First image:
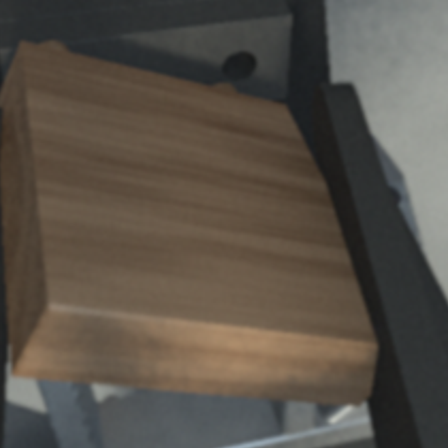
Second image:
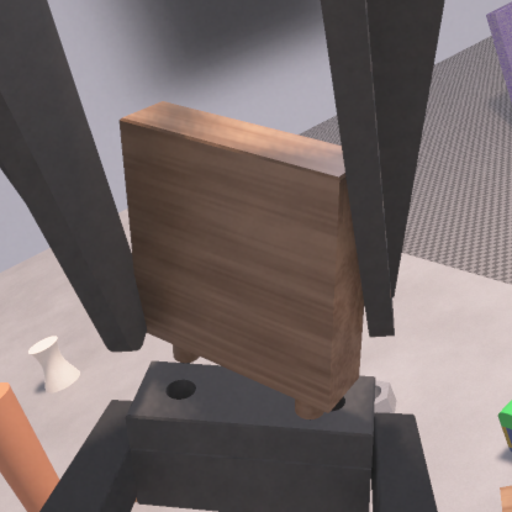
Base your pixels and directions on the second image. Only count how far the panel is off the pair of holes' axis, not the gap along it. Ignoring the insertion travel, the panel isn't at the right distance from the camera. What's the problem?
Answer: It's too far from the camera.
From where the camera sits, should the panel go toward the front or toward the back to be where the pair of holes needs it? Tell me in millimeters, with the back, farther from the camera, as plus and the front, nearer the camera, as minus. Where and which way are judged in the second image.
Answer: -2.2 mm
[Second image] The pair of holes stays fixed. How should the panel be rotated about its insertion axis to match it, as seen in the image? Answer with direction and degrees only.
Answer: counterclockwise 25 degrees
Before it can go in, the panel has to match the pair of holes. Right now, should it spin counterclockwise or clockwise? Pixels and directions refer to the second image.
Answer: counterclockwise
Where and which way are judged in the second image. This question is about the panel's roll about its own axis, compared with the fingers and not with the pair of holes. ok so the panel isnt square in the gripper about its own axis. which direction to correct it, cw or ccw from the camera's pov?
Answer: ccw
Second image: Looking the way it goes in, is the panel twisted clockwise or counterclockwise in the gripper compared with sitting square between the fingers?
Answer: It's twisted clockwise in the gripper.
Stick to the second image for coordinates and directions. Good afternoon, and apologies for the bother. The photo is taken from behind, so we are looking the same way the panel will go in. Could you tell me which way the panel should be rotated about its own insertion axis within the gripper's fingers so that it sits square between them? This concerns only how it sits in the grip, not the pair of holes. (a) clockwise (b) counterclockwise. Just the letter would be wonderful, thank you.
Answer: b
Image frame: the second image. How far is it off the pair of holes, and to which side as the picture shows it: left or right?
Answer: 1.7 mm to the left
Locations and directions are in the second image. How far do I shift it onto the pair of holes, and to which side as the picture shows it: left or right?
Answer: 1.7 mm to the right
